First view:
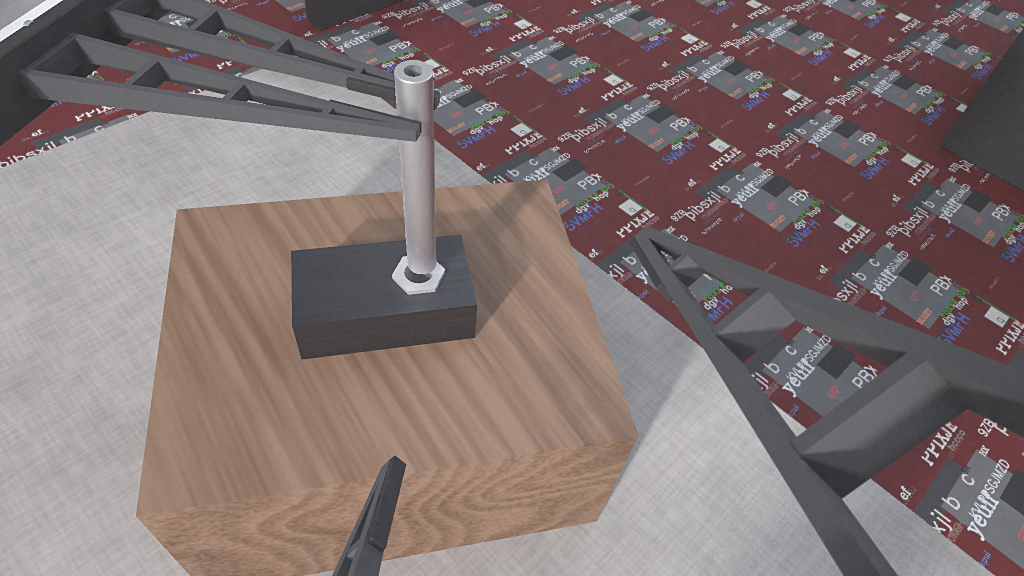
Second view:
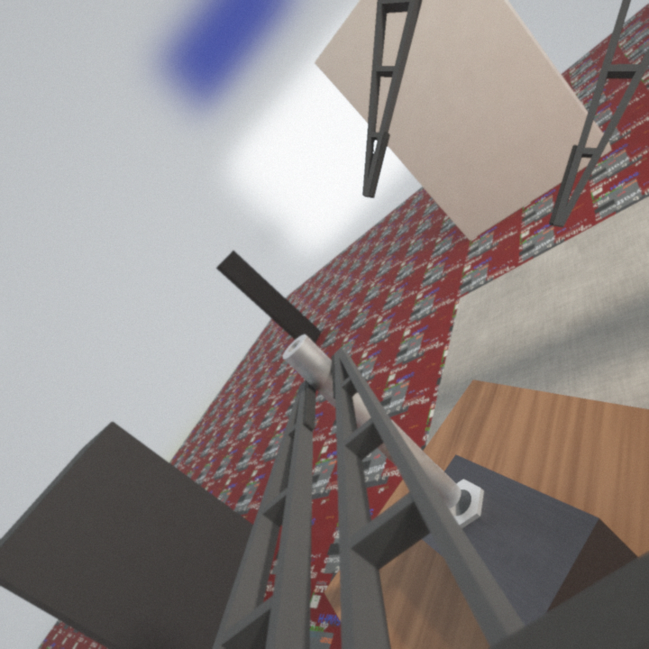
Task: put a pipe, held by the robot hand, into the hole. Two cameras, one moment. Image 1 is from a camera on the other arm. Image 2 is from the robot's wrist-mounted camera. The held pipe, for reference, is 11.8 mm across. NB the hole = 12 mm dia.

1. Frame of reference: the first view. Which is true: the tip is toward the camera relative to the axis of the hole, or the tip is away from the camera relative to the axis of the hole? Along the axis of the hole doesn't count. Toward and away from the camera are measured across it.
away
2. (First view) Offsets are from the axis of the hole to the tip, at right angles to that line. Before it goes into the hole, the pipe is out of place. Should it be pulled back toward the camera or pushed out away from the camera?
Pulled back
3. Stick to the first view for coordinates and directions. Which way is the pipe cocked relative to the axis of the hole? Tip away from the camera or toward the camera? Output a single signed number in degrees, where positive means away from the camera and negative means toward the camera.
2
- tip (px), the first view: (422, 263)
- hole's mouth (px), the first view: (418, 272)
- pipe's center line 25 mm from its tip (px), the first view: (420, 221)
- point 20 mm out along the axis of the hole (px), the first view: (417, 239)
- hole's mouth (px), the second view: (459, 502)
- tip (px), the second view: (448, 496)
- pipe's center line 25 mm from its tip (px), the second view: (410, 459)
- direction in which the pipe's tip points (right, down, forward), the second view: [0.68, 0.69, 0.25]
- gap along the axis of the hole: 4.6 mm
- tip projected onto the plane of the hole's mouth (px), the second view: (455, 502)
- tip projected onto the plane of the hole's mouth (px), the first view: (422, 270)
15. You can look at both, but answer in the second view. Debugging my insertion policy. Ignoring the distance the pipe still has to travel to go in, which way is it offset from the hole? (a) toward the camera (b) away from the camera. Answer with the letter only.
b
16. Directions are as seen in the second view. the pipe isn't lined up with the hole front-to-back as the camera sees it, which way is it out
back, away from the camera
